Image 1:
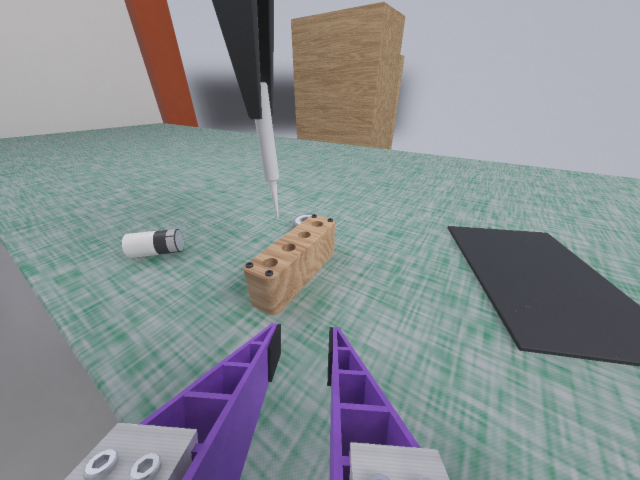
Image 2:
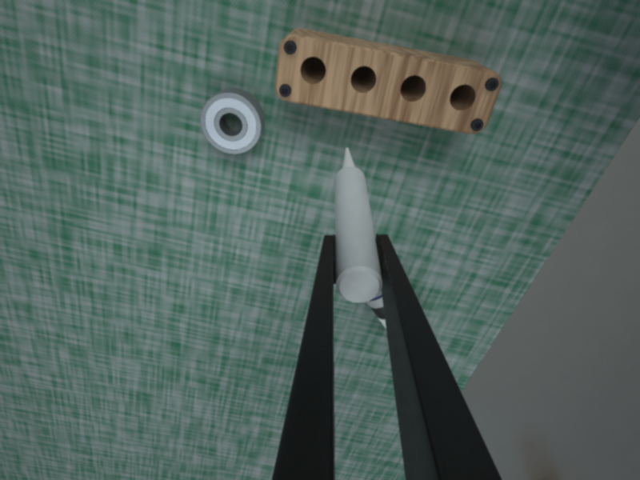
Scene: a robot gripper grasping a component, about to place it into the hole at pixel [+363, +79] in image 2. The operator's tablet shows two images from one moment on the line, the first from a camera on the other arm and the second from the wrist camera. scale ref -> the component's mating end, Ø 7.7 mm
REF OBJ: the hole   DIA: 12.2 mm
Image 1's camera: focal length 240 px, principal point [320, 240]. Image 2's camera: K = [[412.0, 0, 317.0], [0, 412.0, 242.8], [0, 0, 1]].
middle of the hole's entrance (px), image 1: [304, 234]
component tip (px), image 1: [277, 216]
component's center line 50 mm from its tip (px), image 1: [269, 165]
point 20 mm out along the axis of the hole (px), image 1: [303, 215]
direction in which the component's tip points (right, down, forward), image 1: [0.04, 0.84, 0.54]
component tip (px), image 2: [347, 148]
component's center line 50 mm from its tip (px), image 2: [351, 193]
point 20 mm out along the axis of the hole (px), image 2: [365, 88]
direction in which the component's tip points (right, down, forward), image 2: [0.03, -0.54, 0.84]
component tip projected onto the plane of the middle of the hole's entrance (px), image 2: [346, 142]
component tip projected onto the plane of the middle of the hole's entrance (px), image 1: [278, 225]
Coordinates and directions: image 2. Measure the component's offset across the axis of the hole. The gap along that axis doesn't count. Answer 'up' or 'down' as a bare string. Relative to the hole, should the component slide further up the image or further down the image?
up
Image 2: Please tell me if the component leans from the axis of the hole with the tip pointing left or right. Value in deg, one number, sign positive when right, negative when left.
-1
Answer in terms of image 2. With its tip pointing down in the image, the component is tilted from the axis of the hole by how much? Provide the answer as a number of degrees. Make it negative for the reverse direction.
-1
